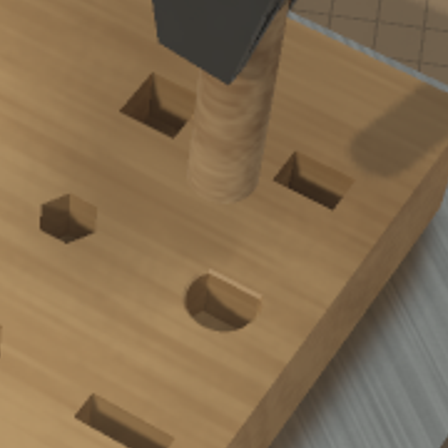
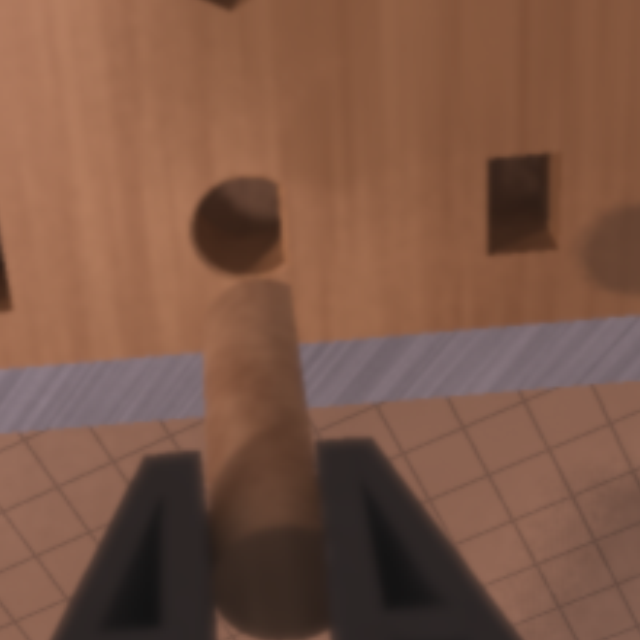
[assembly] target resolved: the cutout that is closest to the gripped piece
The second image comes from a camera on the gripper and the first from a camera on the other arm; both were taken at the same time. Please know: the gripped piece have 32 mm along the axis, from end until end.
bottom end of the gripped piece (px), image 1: [222, 175]
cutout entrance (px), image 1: [222, 299]
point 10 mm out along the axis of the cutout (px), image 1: [230, 253]
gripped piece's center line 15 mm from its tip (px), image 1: [235, 93]
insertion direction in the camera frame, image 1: [0.01, 0.48, 0.88]
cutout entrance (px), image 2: [248, 229]
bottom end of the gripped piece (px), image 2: [260, 330]
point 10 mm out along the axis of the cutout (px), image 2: [253, 279]
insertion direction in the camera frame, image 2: [0.00, -0.51, 0.86]
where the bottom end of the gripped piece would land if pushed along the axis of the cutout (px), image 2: [247, 202]
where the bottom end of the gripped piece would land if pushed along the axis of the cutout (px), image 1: [205, 289]
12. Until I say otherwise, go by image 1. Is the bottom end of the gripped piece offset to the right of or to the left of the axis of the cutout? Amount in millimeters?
left, 2.5 mm
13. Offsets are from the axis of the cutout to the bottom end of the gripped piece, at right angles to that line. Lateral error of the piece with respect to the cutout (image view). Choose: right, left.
Left
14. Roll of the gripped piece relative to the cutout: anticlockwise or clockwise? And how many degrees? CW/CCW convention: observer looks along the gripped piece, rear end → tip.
0°
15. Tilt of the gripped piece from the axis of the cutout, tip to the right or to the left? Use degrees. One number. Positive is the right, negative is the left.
0
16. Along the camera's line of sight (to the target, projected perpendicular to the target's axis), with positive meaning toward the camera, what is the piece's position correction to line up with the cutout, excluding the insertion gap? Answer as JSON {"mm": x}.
{"mm": 1.2}
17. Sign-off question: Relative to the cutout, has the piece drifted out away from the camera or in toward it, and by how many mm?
Out away from the camera, 1.2 mm
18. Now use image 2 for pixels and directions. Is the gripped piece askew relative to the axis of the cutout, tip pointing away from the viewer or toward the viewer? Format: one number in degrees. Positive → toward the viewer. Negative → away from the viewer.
0
